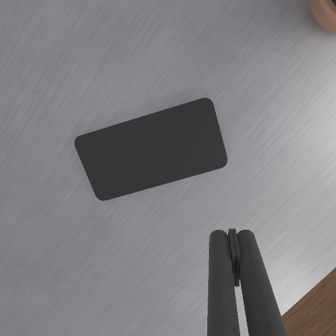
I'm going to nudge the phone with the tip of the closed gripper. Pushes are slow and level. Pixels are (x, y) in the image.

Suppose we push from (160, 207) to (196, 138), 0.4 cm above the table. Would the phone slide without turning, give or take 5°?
No

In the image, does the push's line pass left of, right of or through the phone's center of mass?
Right of it

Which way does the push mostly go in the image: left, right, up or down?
up
